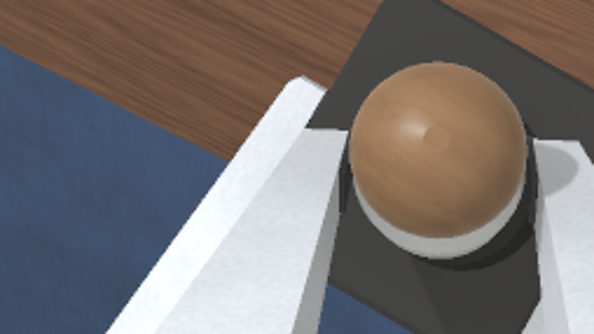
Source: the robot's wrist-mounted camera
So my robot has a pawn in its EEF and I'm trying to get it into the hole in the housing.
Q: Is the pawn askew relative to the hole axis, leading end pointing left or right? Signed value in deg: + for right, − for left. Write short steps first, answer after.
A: Leading end at (439, 182)
50 mm back along its center line: (437, 142)
If it were straight, that would be at (484, 182)
The difference has a component of 45.9 px left
At about 8.5 px/mm, that's 45.9 / 8.5 = 5.4 mm
Its rear end leans asin(5.4 / 50) = 6° that way, so its leading end points right
=> 6

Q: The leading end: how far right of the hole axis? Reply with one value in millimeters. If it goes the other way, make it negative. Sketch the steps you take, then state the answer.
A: Leading end at (439, 182), hole at (461, 181)
Gap along the axis ≈ 1.8 mm
Pushed straight in, it lands at (438, 182)
Its miss has a component of 23.3 px left
Scale that way ≈ 6.14 px/mm
Offset = 23.3 / 6.14 = 3.8 mm
=> -3.8

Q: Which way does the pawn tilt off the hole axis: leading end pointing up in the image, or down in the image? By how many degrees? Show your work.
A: Leading end at (439, 182)
50 mm back along its center line: (437, 142)
If it were straight, that would be at (484, 182)
The difference has a component of 40.0 px up in the image
At about 8.54 px/mm, that's 40.0 / 8.54 = 4.7 mm
Its rear end leans asin(4.7 / 50) = 5° that way, so its leading end points down in the image
=> 5° down

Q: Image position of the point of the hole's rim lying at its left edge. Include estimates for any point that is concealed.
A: (373, 181)

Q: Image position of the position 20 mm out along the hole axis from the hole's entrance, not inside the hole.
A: (478, 181)

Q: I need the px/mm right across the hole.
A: 6.1

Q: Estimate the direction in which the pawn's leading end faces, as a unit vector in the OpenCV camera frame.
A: [0.08, 0.18, 0.98]

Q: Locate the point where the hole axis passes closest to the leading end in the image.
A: (462, 181)
